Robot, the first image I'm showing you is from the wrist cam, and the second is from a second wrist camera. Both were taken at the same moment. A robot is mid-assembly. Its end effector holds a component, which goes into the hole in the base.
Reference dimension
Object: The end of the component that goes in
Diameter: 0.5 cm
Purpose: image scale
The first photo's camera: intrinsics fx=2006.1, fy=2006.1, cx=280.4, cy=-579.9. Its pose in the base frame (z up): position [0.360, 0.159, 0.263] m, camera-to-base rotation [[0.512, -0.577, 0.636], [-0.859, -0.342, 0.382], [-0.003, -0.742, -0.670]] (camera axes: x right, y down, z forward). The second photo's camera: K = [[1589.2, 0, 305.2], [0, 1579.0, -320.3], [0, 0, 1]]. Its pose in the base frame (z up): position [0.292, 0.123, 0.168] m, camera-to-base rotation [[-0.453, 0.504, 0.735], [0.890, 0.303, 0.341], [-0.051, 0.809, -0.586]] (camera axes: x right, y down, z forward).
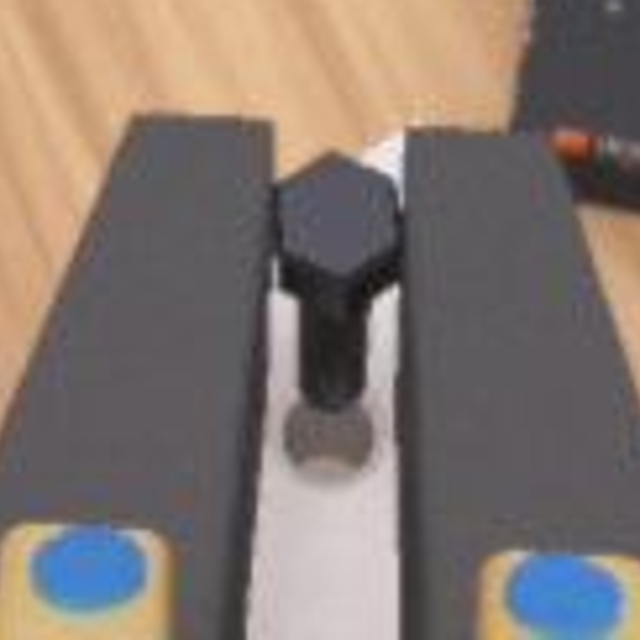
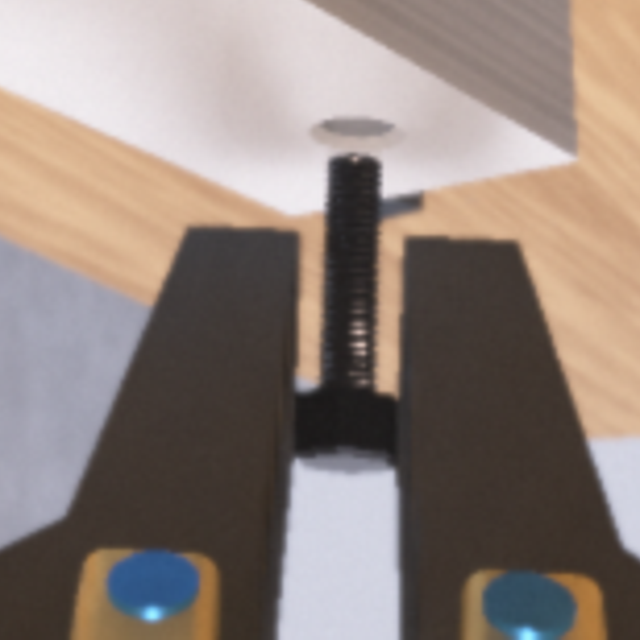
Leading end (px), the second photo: (354, 162)
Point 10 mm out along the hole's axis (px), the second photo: (353, 253)
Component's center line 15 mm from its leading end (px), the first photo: (335, 279)
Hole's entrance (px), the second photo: (357, 134)
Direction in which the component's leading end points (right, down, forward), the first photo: [0.00, 0.74, 0.67]
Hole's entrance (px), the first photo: (328, 429)
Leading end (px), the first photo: (331, 378)
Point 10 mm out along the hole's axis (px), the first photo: (330, 367)
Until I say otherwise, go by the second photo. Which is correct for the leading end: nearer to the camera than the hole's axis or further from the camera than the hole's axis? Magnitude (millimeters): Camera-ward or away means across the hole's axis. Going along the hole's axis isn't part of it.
2.8 mm further
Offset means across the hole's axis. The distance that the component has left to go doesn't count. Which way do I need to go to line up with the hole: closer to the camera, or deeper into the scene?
Closer to the camera.
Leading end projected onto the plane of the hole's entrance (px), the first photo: (331, 387)
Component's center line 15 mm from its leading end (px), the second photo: (348, 345)
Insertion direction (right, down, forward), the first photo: [0.00, 0.74, 0.67]
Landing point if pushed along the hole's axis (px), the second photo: (355, 145)
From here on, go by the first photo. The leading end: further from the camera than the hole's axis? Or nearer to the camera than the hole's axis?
Further
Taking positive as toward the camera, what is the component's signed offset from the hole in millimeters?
-2.8 mm
